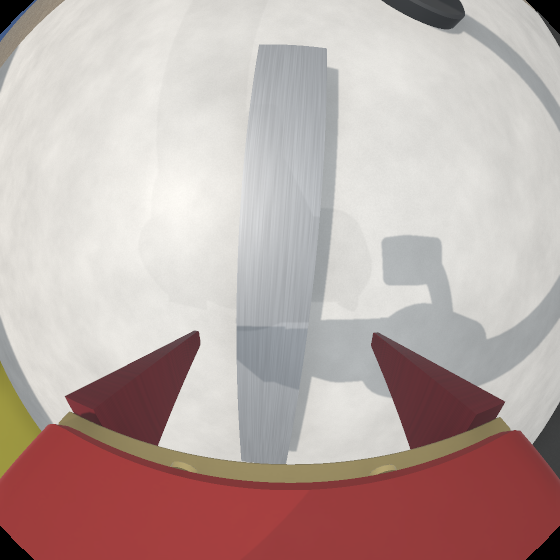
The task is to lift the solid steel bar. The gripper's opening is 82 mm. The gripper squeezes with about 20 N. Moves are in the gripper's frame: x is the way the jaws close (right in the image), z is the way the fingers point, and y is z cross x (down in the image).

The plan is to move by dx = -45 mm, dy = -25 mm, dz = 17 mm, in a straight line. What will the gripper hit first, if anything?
The solid steel bar
